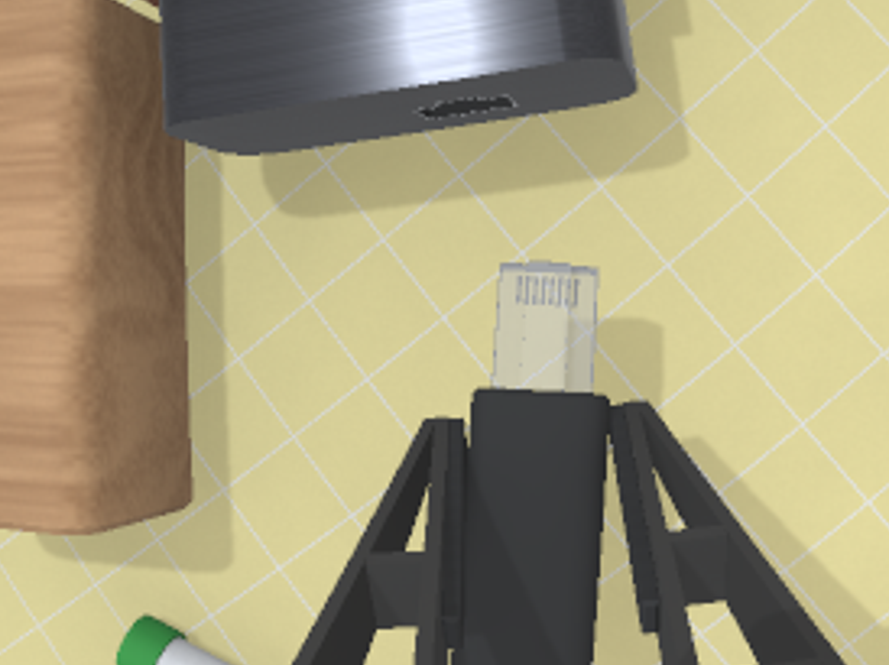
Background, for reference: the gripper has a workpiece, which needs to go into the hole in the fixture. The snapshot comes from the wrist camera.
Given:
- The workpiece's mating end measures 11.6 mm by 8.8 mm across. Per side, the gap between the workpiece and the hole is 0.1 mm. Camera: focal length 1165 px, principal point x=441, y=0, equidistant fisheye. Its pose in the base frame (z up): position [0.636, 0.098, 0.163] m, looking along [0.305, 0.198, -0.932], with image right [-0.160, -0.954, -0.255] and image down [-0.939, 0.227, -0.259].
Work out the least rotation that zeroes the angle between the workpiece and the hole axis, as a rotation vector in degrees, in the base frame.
[0, -7, 9]
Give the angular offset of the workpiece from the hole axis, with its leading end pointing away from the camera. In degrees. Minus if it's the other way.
6
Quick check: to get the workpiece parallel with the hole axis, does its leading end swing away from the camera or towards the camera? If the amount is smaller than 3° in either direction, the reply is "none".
towards
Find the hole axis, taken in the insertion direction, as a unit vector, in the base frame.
[1.00, -0.06, 0.00]
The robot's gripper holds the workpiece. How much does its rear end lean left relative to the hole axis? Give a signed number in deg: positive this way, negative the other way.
10
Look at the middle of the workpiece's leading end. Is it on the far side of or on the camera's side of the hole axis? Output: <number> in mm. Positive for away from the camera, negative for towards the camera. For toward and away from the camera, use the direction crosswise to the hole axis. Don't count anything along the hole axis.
-9.0
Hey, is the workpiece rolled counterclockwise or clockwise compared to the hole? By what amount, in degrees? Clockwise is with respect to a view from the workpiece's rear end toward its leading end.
clockwise, 11°
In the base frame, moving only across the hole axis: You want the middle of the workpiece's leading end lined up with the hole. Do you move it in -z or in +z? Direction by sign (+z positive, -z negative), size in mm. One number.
-7.3
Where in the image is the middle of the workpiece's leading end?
x=549, y=269
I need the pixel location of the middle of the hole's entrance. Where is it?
x=466, y=108
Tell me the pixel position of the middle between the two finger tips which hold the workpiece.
x=537, y=425
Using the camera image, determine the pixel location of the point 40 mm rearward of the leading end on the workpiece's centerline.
x=526, y=601
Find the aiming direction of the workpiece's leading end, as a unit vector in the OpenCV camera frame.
[0.08, -0.92, 0.38]
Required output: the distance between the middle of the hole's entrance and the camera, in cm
15.3 cm
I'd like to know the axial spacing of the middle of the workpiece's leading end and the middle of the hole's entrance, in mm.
22.7 mm
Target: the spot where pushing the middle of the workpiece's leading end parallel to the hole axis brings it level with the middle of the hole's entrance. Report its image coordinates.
x=526, y=86
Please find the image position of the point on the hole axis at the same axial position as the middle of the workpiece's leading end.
x=486, y=280
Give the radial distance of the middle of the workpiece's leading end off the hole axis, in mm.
11.9 mm
